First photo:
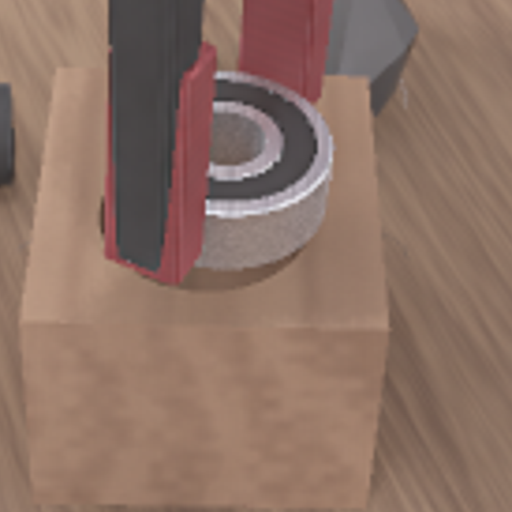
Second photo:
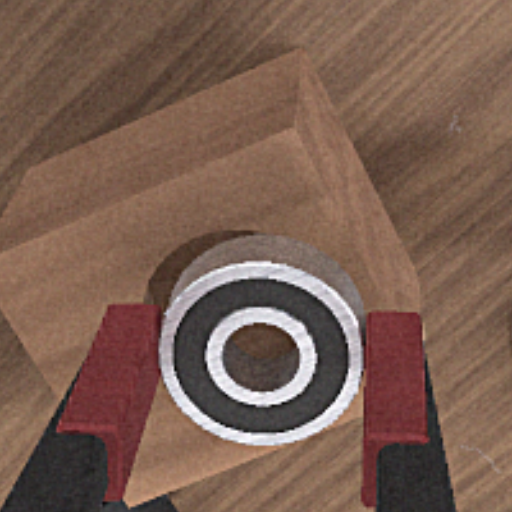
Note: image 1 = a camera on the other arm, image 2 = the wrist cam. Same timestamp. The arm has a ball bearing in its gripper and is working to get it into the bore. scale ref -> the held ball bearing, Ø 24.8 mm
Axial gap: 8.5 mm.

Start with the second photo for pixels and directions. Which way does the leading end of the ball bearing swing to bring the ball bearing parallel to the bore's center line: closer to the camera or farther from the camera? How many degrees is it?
closer, 2°
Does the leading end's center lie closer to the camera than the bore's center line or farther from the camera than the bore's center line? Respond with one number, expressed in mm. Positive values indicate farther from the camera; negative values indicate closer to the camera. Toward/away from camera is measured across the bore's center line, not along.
-4
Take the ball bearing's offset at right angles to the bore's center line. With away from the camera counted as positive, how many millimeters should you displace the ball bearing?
4 mm
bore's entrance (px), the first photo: (205, 215)
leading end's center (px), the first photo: (220, 192)
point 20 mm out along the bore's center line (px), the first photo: (209, 85)
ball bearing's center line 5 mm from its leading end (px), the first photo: (222, 159)
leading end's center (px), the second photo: (266, 325)
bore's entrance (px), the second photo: (240, 318)
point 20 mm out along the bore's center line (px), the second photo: (226, 401)
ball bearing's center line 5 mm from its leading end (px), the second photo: (263, 344)
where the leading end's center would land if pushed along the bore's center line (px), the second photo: (270, 293)
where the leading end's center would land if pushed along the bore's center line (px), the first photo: (218, 245)
